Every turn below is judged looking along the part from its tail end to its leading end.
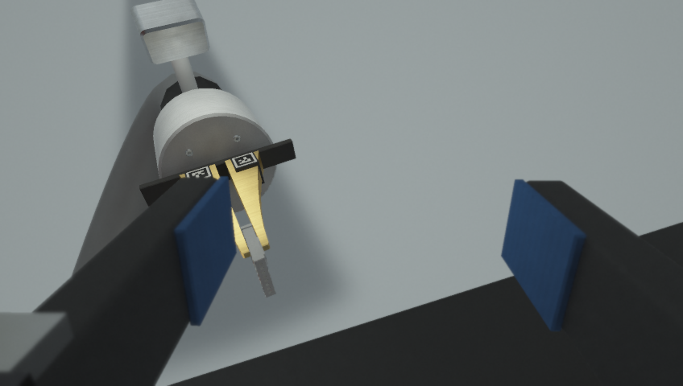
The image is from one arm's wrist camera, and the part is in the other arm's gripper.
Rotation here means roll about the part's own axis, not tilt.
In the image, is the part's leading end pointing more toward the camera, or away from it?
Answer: Toward
